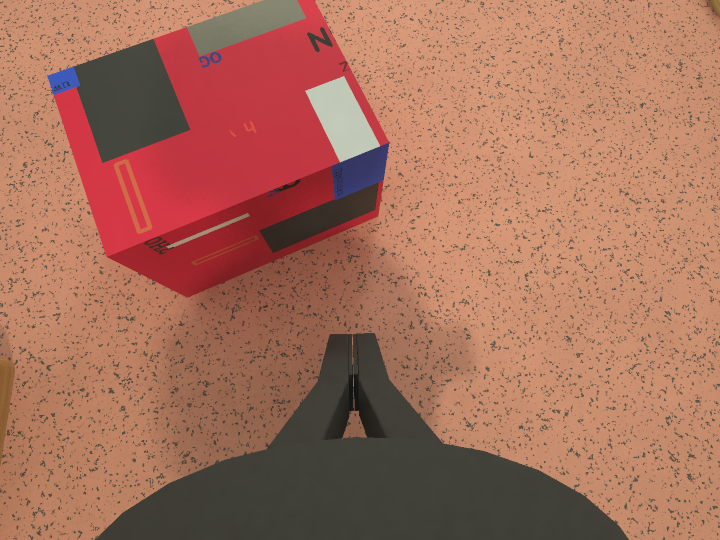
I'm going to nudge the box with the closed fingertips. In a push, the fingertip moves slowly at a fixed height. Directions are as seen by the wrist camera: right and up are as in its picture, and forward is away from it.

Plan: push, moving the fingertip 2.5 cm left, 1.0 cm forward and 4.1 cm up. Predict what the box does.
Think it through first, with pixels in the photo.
The push goes from (352, 350) to (273, 213).
In the photo, it goes mostly up.
The center of mass is at (240, 158). Projected to the push's height, it's at (250, 176).
The push's line passes through the center of mass.
Pushing up, through the center of mass, slides it with almost no turn.
Answer: It slides along with almost no turn.

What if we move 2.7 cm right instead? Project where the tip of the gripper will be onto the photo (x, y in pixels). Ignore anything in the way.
(445, 350)

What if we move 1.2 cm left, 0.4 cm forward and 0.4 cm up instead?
(312, 334)
